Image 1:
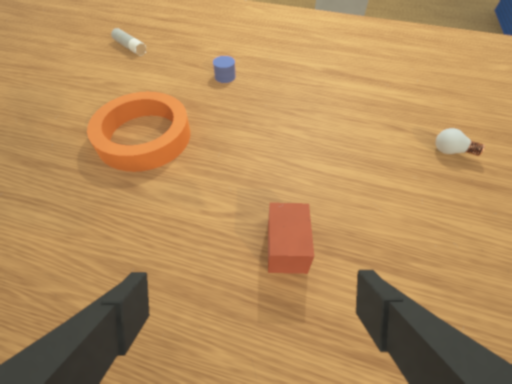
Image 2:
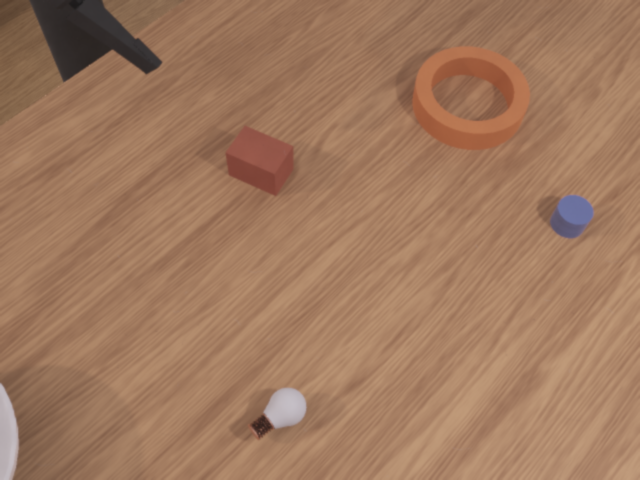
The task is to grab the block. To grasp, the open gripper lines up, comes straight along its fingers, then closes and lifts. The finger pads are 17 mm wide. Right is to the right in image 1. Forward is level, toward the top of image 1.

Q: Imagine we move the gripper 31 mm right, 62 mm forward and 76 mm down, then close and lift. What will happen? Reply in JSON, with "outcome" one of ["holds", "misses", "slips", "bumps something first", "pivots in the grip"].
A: {"outcome": "holds"}
